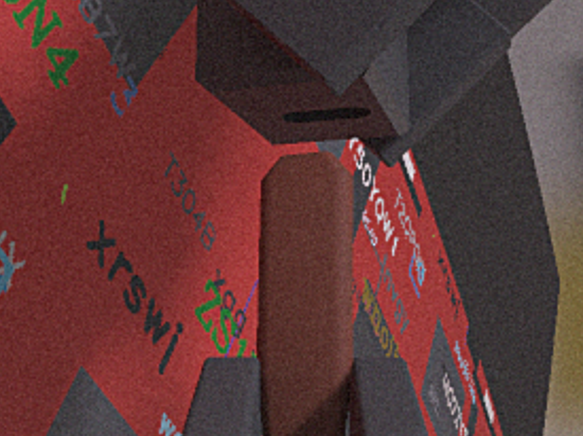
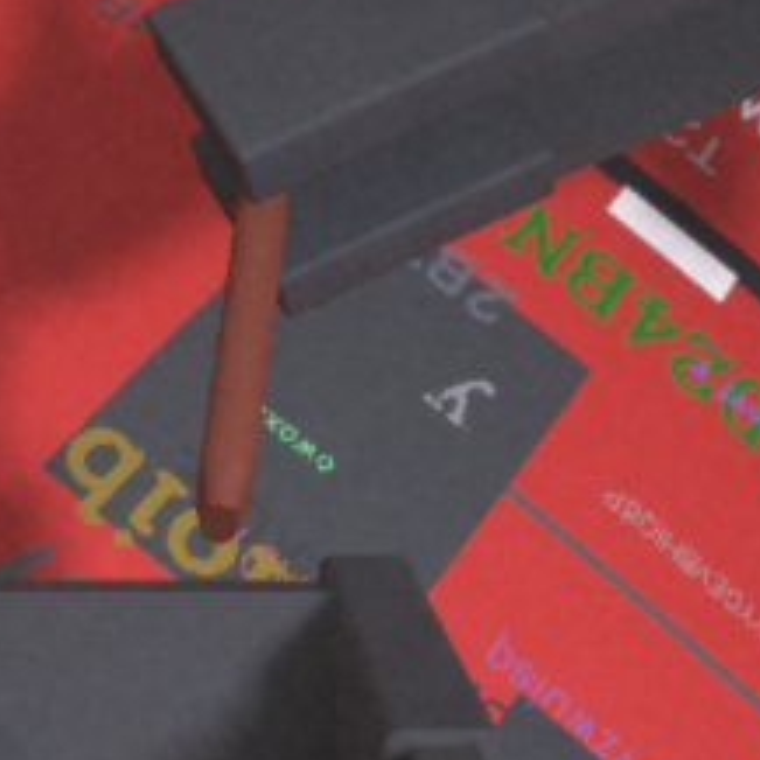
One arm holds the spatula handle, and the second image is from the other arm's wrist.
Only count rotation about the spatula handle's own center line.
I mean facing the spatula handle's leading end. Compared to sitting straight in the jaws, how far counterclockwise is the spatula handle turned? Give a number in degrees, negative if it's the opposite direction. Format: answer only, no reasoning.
-14.9
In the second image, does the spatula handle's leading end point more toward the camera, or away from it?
Toward
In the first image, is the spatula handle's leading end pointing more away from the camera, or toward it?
Away
